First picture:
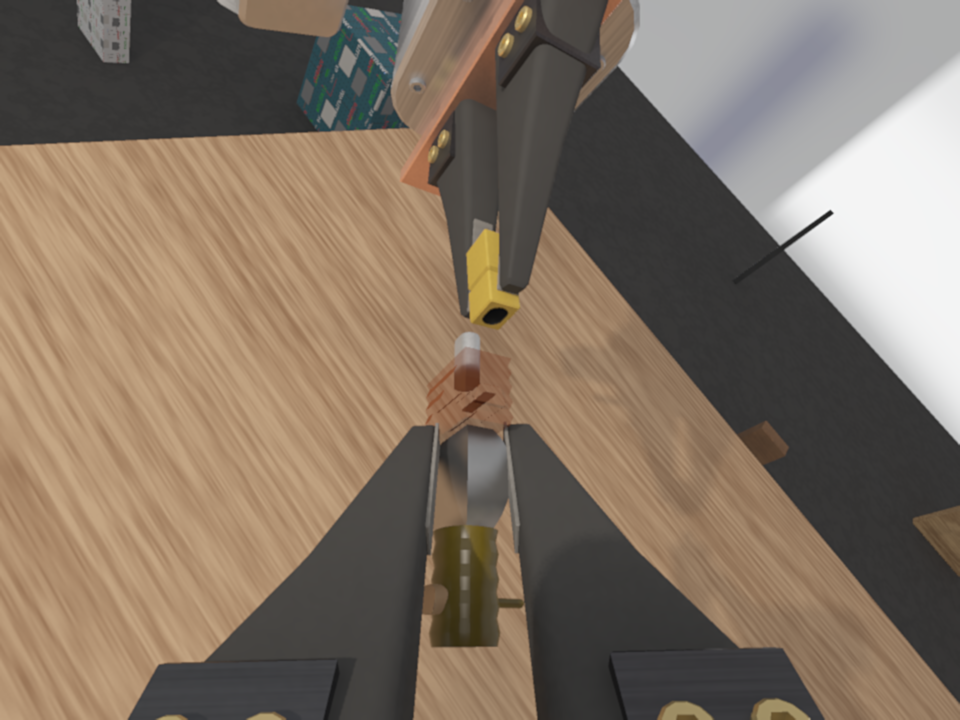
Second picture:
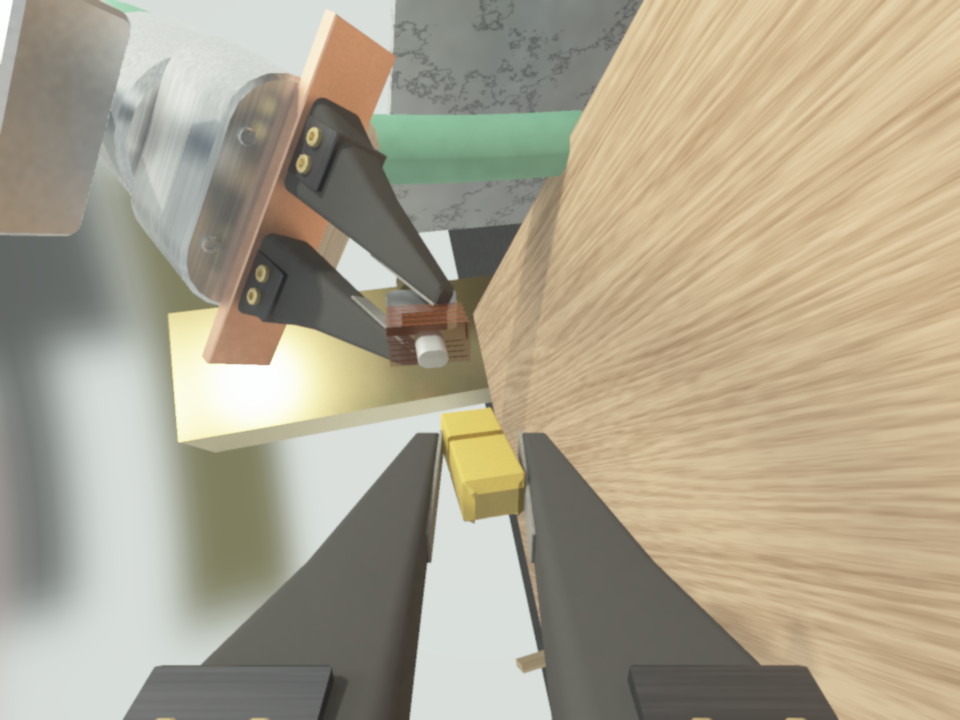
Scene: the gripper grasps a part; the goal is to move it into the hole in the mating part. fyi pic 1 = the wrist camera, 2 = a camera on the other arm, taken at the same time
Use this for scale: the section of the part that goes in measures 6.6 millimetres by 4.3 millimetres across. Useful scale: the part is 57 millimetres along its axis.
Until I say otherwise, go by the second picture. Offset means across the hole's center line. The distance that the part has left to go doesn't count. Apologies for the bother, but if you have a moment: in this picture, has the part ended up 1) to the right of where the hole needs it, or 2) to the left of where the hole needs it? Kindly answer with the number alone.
2

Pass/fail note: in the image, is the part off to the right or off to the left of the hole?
Off to the left

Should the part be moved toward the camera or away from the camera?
away from the camera

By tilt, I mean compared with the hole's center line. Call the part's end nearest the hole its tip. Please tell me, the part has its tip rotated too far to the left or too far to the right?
Too far to the left.
